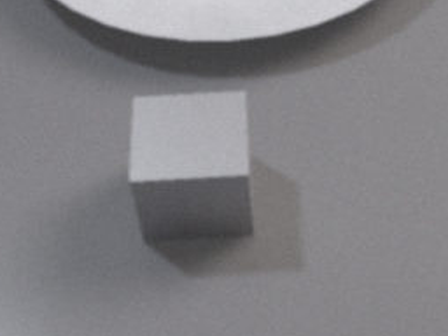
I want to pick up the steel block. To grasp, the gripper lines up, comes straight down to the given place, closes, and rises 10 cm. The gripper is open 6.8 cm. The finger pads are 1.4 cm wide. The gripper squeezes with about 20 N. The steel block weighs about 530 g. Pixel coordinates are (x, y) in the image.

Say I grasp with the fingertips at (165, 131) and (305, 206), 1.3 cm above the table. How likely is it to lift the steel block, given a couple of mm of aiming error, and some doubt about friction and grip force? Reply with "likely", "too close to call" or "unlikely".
unlikely
